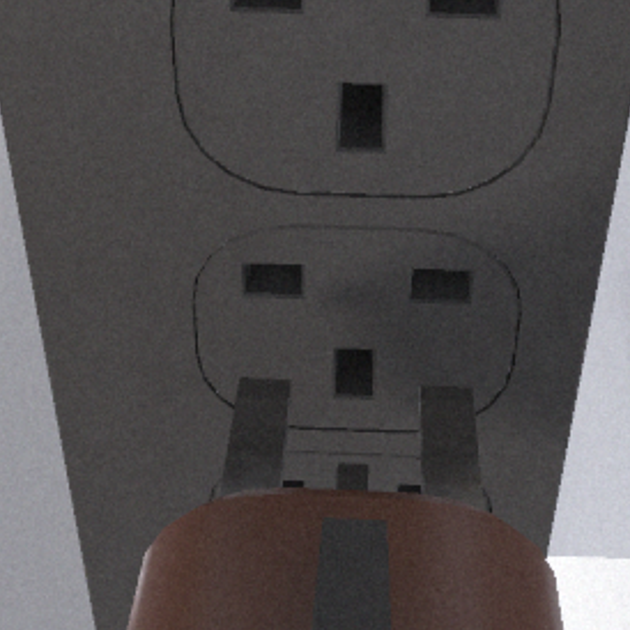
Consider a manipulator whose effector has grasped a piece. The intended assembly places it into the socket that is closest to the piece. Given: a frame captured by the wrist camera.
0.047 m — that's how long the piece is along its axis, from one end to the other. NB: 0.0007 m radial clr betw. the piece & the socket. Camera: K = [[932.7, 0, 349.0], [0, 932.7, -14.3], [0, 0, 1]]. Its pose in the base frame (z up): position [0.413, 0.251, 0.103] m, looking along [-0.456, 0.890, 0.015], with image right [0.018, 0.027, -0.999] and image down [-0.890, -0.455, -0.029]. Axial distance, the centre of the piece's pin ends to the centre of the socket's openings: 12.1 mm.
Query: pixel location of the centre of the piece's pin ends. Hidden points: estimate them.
x=353, y=442
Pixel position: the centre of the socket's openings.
x=355, y=335
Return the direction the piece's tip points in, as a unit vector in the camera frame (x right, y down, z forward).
[0.04, -0.45, 0.89]
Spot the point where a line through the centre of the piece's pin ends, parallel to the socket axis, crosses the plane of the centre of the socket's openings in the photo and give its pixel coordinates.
x=355, y=365
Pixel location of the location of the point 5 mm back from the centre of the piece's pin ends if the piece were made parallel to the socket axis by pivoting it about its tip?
x=352, y=478
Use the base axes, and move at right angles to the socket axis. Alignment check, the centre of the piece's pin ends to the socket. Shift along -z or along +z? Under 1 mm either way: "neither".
neither
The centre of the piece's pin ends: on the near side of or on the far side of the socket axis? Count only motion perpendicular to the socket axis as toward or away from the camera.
far side
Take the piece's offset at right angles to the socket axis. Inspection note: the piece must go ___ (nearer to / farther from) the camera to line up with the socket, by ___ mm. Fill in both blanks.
Nearer to, 5.6 mm
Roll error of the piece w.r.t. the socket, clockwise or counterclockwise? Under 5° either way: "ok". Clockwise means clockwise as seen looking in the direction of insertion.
ok
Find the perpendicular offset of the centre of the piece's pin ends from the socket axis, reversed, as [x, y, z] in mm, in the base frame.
[5.6, 0.0, 0.2]
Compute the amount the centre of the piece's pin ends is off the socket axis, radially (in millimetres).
5.6 mm
